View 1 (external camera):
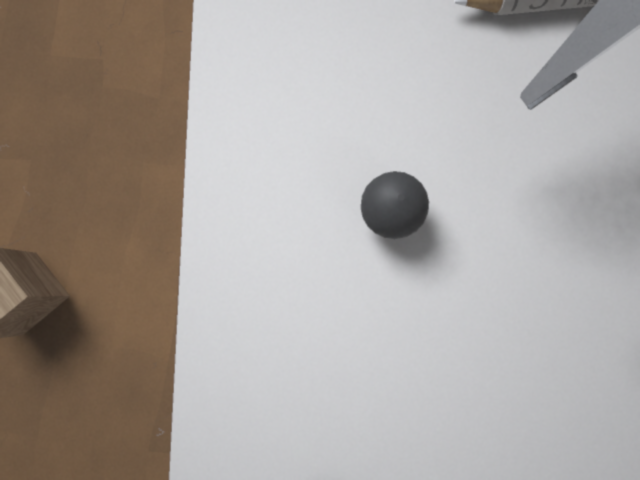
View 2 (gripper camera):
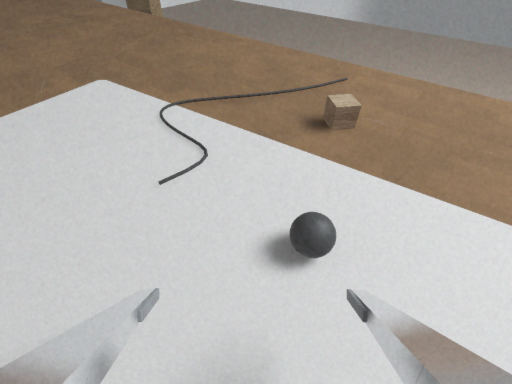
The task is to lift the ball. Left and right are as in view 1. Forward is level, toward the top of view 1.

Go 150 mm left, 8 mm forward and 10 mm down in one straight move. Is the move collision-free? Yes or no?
Yes
